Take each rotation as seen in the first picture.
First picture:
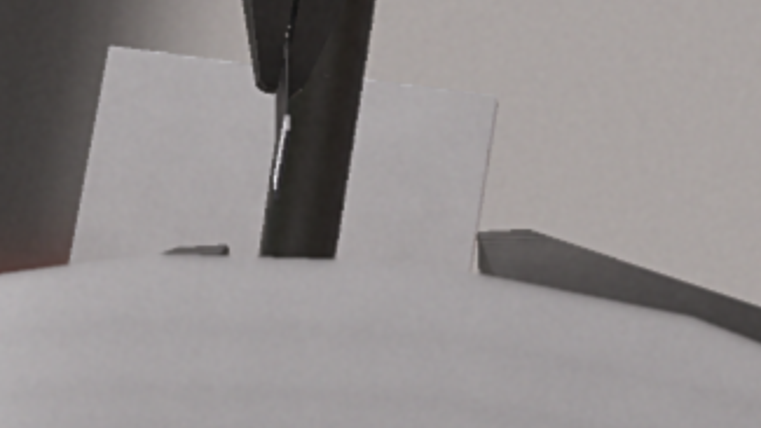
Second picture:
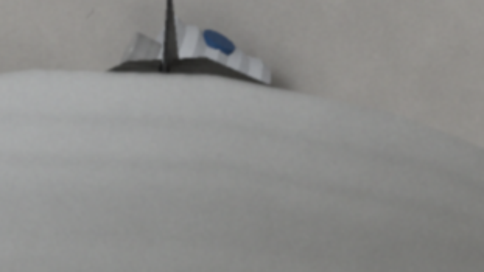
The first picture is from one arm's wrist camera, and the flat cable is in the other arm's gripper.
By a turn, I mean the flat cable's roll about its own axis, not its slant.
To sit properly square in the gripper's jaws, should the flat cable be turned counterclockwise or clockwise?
clockwise

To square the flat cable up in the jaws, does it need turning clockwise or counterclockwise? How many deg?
clockwise, 5 deg

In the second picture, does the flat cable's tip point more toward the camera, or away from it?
away
